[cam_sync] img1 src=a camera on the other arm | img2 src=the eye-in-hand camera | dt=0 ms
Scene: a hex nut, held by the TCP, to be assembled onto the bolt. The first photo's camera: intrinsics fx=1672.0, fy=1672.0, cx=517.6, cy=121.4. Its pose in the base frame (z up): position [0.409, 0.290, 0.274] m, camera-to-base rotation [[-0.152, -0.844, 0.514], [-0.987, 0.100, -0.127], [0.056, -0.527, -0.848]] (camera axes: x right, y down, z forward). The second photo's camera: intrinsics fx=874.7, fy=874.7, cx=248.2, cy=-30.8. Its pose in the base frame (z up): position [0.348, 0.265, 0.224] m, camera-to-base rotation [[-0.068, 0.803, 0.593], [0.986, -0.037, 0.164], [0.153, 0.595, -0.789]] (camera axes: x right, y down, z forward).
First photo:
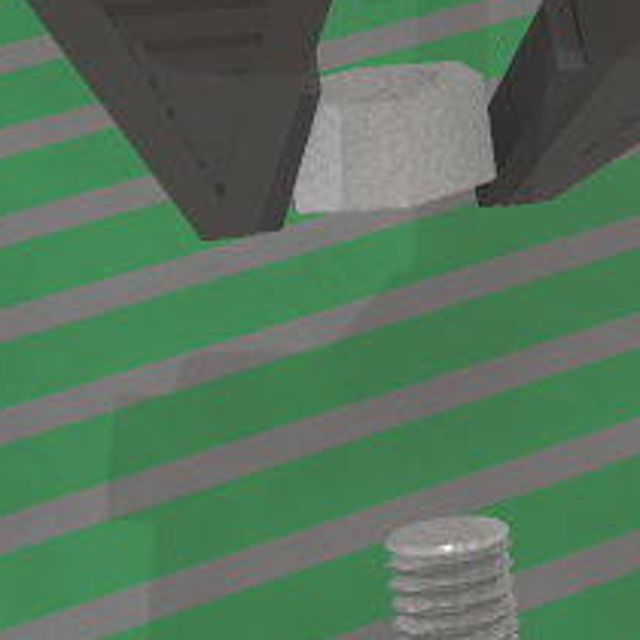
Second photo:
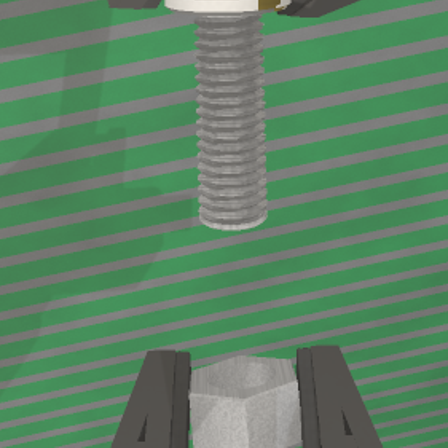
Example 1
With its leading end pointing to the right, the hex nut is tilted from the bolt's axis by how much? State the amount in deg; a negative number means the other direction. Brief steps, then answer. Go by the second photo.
Leading end at (242, 375)
10 mm back along its center line: (248, 444)
If it were straight, that would be at (243, 437)
The difference has a component of 4.7 px to the right
At about 6.59 px/mm, that's 4.7 / 6.59 = 0.7 mm
Its rear end leans asin(0.7 / 10) = 4° that way, so its leading end points to the left
So: -4

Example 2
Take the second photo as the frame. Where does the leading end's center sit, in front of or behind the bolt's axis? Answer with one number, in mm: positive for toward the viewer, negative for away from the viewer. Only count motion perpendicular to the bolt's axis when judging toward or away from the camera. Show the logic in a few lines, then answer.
The second photo: leading end at (242, 375), bolt at (233, 217)
The first photo: leading end at (387, 185), bolt at (446, 530)
Let g be the gap along the axis, d the offset away from the second photo's camera, and s the offset to the right in the second photo
s ≈ 0.8 mm
In the second photo it looks 23.1 mm out along the axis: 0.93 g - 0.37 d = 23.1
In the first photo it looks 27.6 mm out along the axis: 0.97 g + 0.22 d - 0.05 s = 27.6
Solving: g = 27.2 mm, d = 5.9 mm
So: -5.9

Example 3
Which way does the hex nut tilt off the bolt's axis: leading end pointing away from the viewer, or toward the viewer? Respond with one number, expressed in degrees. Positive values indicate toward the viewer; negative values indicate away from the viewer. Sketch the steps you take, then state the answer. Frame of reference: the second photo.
Leading end at (242, 375)
10 mm back along its center line: (248, 444)
If it were straight, that would be at (243, 437)
The difference has a component of 7.9 px toward the viewer
At about 4.19 px/mm, that's 7.9 / 4.19 = 1.9 mm
Its rear end leans asin(1.9 / 10) = 11° that way, so its leading end points away from the viewer
So: -11
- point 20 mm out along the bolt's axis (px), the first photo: (420, 275)
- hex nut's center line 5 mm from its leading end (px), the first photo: (379, 125)
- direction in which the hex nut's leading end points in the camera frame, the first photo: [0.12, 0.97, 0.20]
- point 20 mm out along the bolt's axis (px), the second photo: (236, 351)
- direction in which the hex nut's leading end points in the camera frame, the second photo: [-0.10, -0.99, 0.09]
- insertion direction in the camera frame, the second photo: [-0.02, -0.99, -0.10]
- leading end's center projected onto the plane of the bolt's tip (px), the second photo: (238, 202)
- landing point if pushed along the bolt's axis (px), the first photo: (421, 517)
